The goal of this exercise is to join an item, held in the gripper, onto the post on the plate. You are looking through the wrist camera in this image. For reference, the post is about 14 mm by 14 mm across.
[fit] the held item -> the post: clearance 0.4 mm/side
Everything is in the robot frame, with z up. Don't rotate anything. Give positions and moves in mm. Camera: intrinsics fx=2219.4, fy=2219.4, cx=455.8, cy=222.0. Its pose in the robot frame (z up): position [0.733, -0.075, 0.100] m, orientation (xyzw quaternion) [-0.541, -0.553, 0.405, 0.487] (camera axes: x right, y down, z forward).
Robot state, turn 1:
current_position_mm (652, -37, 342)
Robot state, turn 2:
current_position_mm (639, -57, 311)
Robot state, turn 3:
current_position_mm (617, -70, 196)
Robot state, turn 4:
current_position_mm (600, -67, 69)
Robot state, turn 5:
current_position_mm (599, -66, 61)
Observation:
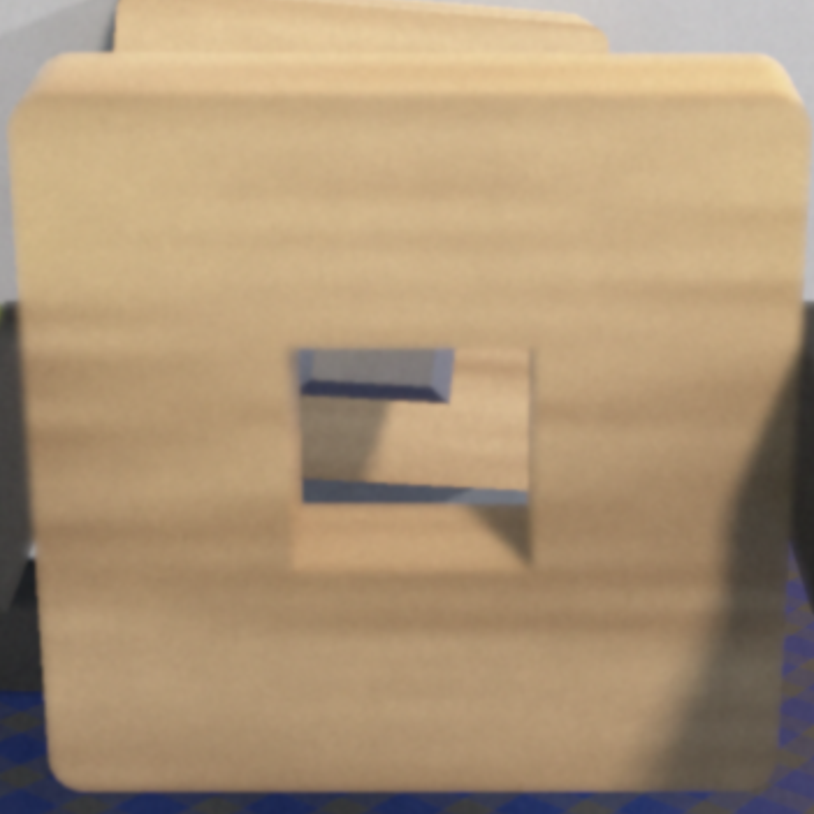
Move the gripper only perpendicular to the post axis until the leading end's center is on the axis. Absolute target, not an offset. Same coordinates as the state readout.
(599, -64, 56)
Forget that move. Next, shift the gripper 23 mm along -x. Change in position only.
(-23, 0, 0)
